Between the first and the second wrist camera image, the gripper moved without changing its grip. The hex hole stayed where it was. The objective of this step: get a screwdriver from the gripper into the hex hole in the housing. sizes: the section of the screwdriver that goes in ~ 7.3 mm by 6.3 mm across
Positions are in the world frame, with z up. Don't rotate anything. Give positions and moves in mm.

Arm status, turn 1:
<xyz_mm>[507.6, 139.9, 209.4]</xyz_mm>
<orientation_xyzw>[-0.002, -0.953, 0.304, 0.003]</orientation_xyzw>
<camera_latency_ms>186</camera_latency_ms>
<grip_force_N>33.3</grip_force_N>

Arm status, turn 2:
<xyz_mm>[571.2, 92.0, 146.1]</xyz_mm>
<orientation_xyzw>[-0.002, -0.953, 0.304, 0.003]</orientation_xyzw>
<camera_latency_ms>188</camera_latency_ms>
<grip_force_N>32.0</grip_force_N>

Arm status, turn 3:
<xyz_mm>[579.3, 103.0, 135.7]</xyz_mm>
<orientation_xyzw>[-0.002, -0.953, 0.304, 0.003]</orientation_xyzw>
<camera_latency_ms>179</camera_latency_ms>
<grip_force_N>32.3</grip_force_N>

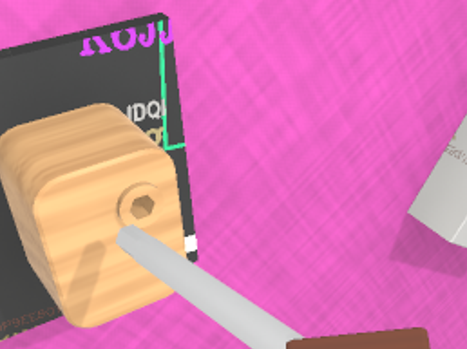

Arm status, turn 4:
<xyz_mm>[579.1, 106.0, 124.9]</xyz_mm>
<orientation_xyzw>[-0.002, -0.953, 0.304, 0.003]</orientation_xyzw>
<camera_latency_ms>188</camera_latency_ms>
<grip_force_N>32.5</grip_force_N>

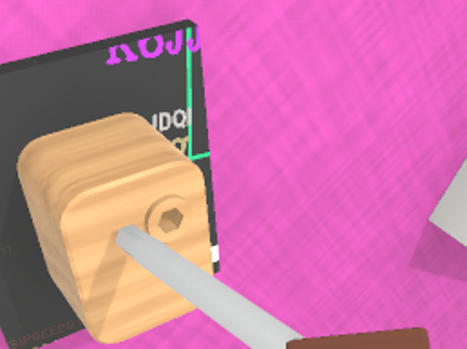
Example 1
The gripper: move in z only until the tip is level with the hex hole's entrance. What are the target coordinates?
[579.1, 106.0, 124.1]
